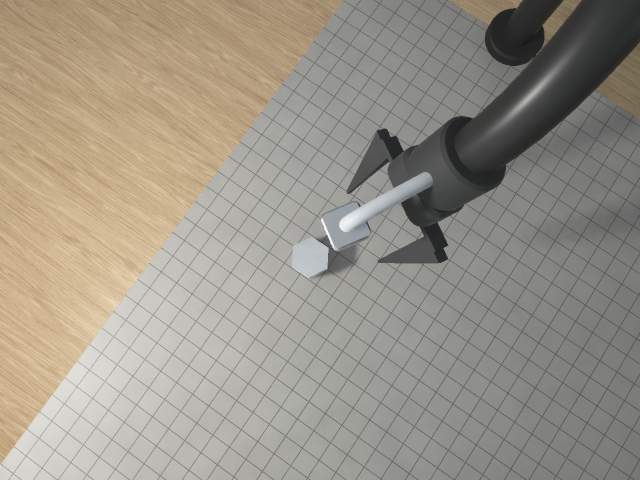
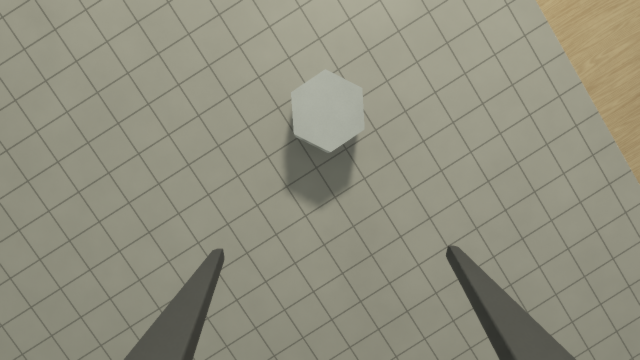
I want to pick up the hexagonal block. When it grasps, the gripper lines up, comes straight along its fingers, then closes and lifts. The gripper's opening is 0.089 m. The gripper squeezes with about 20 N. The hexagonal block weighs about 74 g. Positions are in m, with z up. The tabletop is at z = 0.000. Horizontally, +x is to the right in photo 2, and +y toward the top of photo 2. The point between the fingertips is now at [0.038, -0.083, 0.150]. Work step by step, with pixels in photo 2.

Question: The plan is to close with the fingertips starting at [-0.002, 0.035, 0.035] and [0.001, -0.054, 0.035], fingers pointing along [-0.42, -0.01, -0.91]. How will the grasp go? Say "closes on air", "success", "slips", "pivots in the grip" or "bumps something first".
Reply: Open fingertips: [268, 45] and [273, 170]
Their height above the table: 0.035 m
Way in: clear.
Between the pads: nothing. They close 0.010 m to the side of it.
Answer: closes on air
